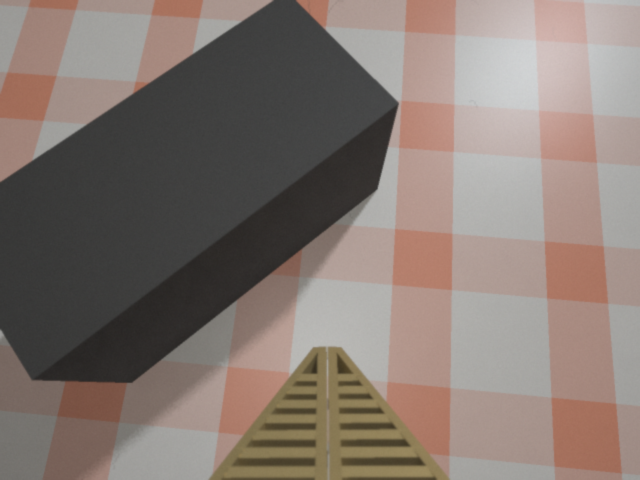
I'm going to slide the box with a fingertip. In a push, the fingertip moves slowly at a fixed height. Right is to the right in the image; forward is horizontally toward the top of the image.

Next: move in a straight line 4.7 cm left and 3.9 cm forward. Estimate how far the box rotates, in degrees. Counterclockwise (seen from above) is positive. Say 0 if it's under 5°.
-33

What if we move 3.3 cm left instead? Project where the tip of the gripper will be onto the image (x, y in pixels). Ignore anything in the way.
[181, 374]

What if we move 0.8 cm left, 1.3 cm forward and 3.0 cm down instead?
[298, 331]

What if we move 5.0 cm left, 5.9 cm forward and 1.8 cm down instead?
[157, 167]

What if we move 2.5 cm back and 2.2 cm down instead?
[327, 479]
